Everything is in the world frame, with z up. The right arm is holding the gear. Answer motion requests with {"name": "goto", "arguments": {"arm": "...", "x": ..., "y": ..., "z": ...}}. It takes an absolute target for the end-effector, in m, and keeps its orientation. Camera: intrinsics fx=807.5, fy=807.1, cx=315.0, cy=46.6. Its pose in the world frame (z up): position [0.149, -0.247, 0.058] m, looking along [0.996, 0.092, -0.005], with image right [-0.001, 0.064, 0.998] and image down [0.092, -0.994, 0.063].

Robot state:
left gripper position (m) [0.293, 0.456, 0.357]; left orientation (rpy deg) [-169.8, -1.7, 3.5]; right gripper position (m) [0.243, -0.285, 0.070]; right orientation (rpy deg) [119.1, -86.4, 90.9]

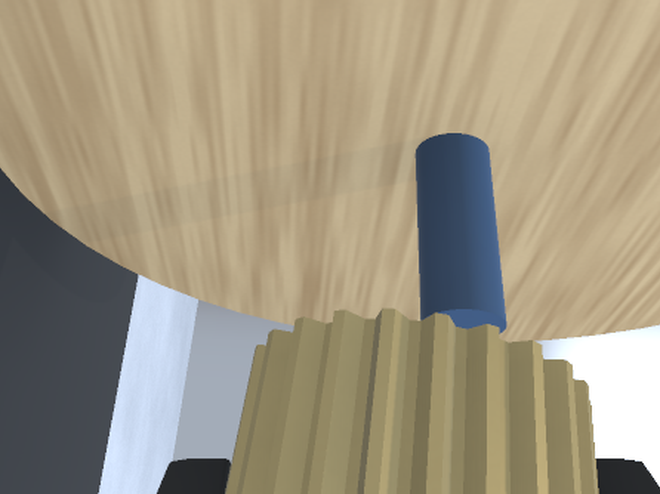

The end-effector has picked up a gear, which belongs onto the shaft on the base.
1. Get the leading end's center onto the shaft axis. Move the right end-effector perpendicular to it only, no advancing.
{"name": "goto", "arguments": {"arm": "right", "x": 0.247, "y": -0.288, "z": 0.077}}
